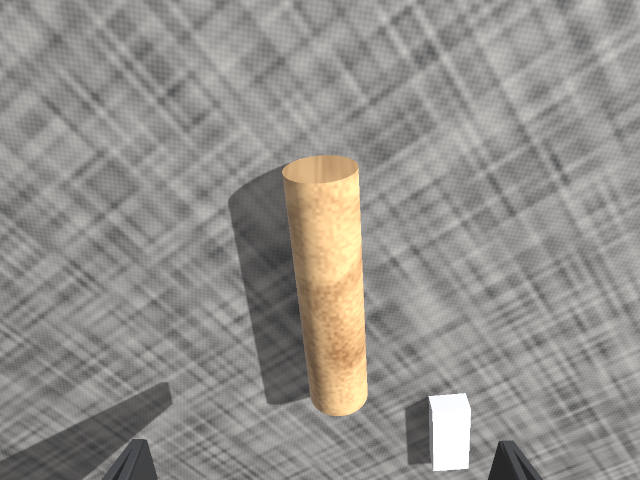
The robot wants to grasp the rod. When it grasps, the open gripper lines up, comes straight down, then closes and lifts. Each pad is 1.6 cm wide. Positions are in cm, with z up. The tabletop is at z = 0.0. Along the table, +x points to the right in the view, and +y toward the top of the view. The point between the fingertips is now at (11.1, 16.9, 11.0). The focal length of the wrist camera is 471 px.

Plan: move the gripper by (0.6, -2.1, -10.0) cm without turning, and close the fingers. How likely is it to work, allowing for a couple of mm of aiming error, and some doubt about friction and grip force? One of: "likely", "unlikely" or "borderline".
likely

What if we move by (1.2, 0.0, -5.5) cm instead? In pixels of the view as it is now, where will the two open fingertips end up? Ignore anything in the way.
(233, 322) and (478, 323)
